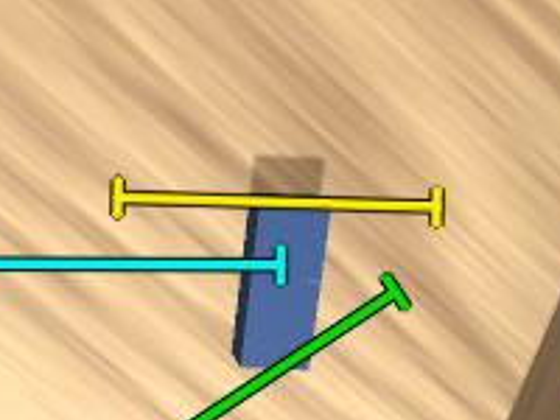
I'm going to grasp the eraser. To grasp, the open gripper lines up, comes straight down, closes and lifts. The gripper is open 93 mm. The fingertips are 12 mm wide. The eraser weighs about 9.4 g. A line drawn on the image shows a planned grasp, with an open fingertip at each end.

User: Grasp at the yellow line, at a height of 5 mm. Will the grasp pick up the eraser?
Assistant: Yes.
